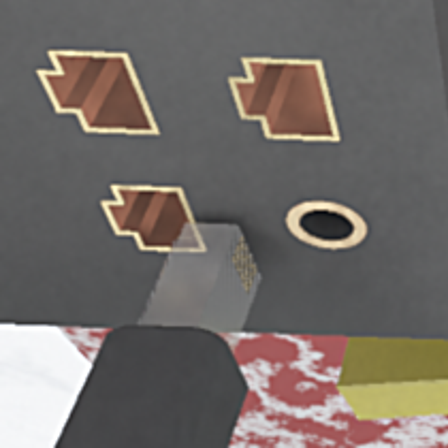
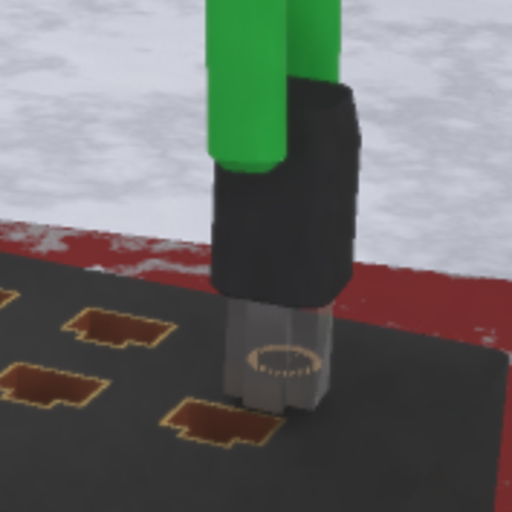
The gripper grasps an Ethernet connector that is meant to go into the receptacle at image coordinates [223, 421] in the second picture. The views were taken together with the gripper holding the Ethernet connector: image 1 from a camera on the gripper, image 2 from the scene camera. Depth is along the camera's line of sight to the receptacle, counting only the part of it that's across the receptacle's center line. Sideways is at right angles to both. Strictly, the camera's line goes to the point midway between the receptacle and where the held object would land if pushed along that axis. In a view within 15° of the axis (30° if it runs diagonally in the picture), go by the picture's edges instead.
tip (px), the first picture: (225, 249)
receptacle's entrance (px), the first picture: (160, 219)
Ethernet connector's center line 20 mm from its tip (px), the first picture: (164, 400)
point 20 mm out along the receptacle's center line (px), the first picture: (94, 368)
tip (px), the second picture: (276, 393)
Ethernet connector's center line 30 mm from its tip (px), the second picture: (287, 168)
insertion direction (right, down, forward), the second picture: [-0.07, 0.93, 0.36]
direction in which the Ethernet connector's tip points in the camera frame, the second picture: [-0.06, 0.92, 0.38]
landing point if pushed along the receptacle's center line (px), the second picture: (275, 404)
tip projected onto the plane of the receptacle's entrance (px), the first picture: (228, 239)
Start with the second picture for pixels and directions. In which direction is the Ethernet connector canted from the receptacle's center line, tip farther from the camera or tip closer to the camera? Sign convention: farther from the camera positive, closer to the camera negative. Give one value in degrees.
1
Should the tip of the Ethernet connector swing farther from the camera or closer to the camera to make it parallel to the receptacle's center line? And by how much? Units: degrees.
closer, 1°
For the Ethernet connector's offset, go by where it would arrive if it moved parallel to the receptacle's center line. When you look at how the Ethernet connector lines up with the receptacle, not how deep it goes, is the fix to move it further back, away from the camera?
No
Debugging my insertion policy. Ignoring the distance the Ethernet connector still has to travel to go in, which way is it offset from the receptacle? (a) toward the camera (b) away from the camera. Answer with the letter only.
b
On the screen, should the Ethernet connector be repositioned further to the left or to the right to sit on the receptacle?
It should be repositioned further to the left.
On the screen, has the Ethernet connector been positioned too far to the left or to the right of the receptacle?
It has been positioned too far to the right.
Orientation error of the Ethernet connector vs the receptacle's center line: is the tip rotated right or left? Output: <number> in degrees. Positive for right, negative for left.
0
